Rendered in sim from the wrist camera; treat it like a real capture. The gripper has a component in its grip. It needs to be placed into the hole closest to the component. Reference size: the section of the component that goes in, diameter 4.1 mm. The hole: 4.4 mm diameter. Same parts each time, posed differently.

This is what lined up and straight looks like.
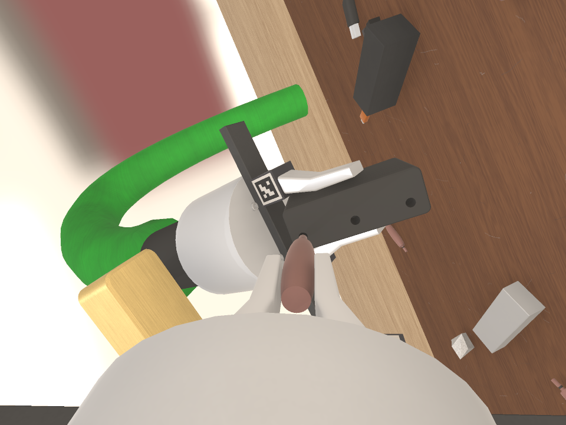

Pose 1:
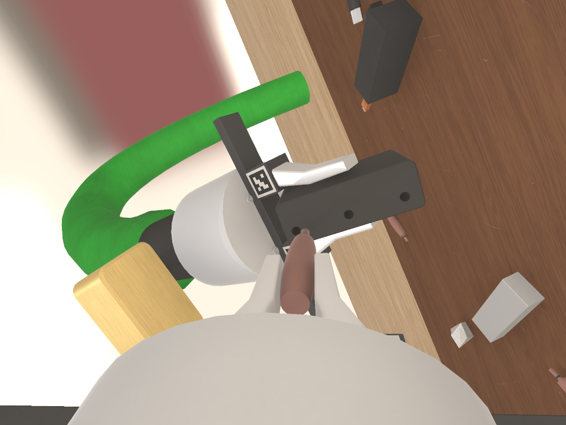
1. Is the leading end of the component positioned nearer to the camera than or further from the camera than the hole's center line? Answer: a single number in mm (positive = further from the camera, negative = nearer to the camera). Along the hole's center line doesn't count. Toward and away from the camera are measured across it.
-0.8
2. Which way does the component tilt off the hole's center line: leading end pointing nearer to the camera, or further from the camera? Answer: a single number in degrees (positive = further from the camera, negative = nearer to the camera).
-3

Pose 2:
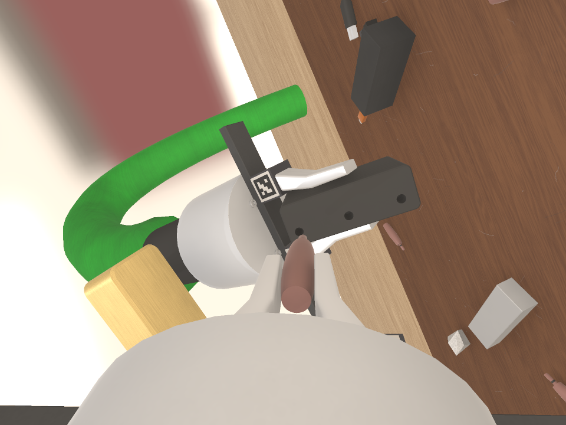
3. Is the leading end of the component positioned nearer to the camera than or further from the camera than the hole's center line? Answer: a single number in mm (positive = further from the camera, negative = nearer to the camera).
-0.2
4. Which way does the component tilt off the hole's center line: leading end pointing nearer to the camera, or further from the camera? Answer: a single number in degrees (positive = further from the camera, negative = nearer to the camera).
0

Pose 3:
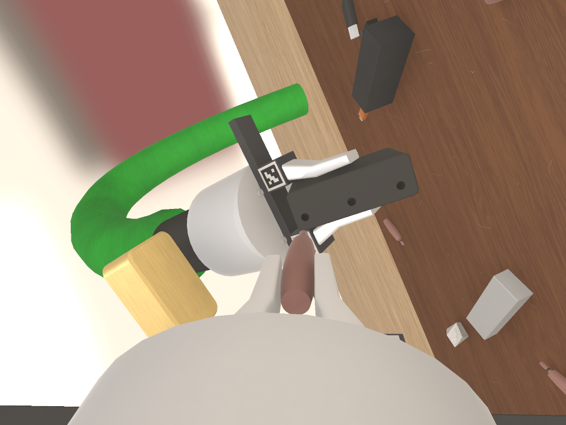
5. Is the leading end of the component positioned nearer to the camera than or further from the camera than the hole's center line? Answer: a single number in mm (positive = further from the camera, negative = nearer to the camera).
1.7
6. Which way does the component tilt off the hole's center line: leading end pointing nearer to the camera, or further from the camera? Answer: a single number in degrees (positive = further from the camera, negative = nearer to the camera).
-3
